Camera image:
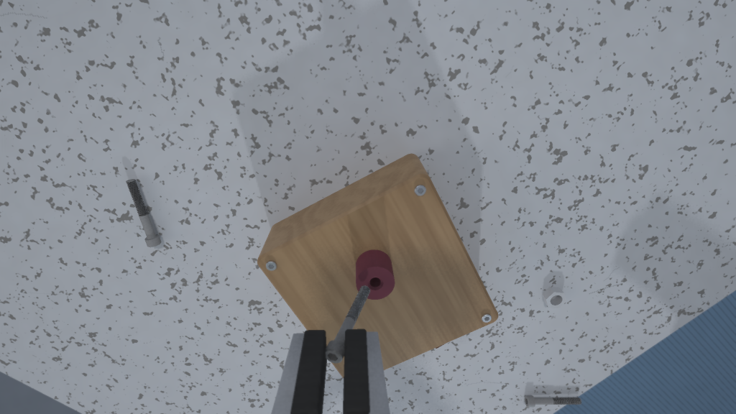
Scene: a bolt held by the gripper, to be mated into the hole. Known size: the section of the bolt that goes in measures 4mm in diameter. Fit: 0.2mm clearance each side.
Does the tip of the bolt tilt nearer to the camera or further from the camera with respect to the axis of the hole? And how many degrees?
Nearer, 6 degrees
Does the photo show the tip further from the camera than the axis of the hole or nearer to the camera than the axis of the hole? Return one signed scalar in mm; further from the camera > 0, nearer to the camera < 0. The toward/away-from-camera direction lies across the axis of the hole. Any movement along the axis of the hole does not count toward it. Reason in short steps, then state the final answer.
Tip at (365, 289), hole at (375, 283)
Gap along the axis ≈ 2.2 mm
Pushed straight in, it lands at (365, 286)
Its miss has a component of 1.9 px further from the camera
Scale that way ≈ 2.21 px/mm
Offset = 1.9 / 2.21 = 0.9 mm
=> 0.9
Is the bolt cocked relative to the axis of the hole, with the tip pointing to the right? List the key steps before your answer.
Tip at (365, 289)
30 mm back along its center line: (335, 350)
If it were straight, that would be at (368, 345)
The difference has a component of 33.6 px to the left
At about 3.2 px/mm, that's 33.6 / 3.2 = 10.5 mm
Its tail end leans asin(10.5 / 30) = 20° that way, so its tip points to the right
=> Yes
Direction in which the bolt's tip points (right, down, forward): [0.31, -0.48, 0.82]
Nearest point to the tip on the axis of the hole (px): (375, 286)
